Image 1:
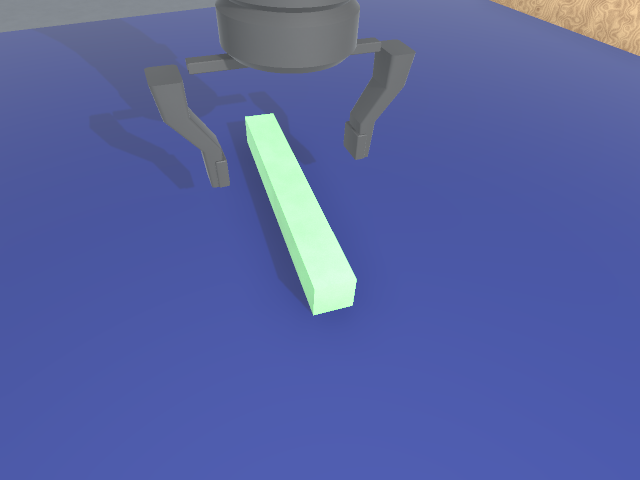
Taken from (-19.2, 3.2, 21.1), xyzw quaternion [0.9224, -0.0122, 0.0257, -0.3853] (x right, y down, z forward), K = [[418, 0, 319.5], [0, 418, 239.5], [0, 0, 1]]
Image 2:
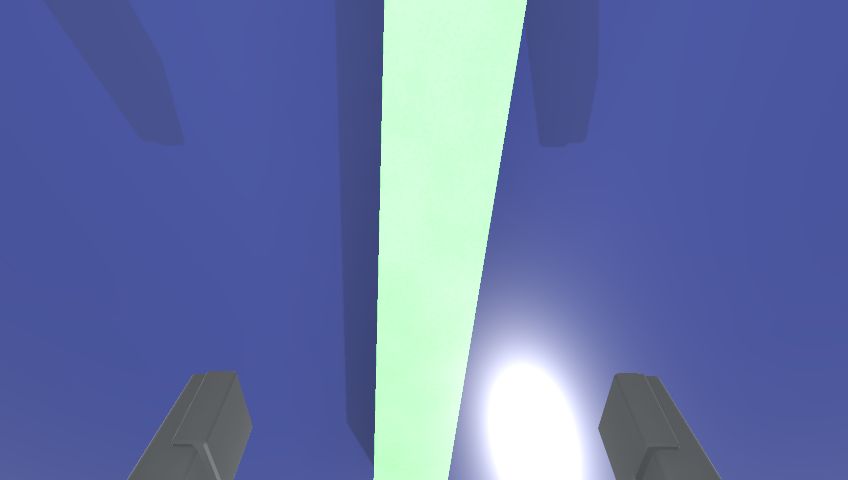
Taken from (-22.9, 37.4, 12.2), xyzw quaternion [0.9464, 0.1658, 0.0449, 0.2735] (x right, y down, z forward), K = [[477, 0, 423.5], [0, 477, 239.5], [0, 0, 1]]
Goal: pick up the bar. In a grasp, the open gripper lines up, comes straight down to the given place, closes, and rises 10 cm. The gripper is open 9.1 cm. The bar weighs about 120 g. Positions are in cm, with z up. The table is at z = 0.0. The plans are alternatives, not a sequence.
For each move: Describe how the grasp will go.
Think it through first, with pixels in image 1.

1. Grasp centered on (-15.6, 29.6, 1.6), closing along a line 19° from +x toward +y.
Open fingertips: (287, 191) and (393, 170)
Their height above the table: 1.6 cm
Way in: a finger hits the bar at (282, 191).
Answer: A finger hits the bar on the way in.

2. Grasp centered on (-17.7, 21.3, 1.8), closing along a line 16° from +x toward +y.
Open fingertips: (249, 272) and (385, 242)
Their height above the table: 1.8 cm
Way in: clear.
The fingers overlap it by 0.8 cm from their tips.
Width at the pads: 2.5 cm
Once gripped, the pads press on it head-on.
Weight: about 120 g
Center of mass: (289, 194), 7.3 cm horizontally from the middle of where it's gripped
The pads can hold that.
Answer: It's held firmly, and lifts cleanly.

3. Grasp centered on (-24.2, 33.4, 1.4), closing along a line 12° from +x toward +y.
Open fingertips: (179, 161) and (288, 149)
Their height above the table: 1.4 cm
Way in: clear.
The fingers overlap it by 1.2 cm from their tips.
Width at the pads: 3.0 cm
Once gripped, the pads press on it head-on.
Weight: about 120 g
Center of mass: (289, 194), 6.0 cm horizontally from the middle of where it's gripped
The pads can hold that.
Answer: It's held firmly, and lifts cleanly.

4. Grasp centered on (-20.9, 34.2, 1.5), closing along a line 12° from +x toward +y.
Open fingertips: (221, 154) and (327, 143)
Their height above the table: 1.5 cm
Way in: clear.
The fingers overlap it by 1.0 cm from their tips.
Width at the pads: 2.6 cm
Once gripped, the pads press on it head-on.
Weight: about 120 g
Center of mass: (289, 194), 6.1 cm horizontally from the middle of where it's gripped
The pads can hold that.
Answer: It's held firmly, and lifts cleanly.

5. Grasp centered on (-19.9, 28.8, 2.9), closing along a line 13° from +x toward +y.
Open fingertips: (223, 180) and (344, 165)
Their height above the table: 2.9 cm
Way in: clear.
Between the pads: nothing. They close 0.4 cm short of it.
Answer: The fingers miss it, and close on air.

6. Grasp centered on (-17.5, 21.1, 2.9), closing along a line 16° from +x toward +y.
Open fingertips: (249, 262) and (390, 232)
Their height above the table: 2.9 cm
Way in: clear.
Between the pads: nothing. They close 0.3 cm short of it.
Answer: The fingers miss it, and close on air.

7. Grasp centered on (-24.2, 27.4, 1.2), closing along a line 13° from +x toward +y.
Open fingertips: (164, 211) and (288, 194)
Their height above the table: 1.2 cm
Way in: a finger hits the bar at (294, 171).
Answer: A finger hits the bar on the way in.

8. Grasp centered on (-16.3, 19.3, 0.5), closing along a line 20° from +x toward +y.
Open fingertips: (271, 316) and (405, 275)
Their height above the table: 0.5 cm
Way in: clear.
The fingers overlap it by 2.1 cm from their tips.
Width at the pads: 2.5 cm
Once gripped, the pads press on it head-on.
Weight: about 120 g
Center of mass: (289, 194), 9.7 cm horizontally from the middle of where it's gripped
The pads can hold that.
Answer: It's held firmly, and lifts cleanly.
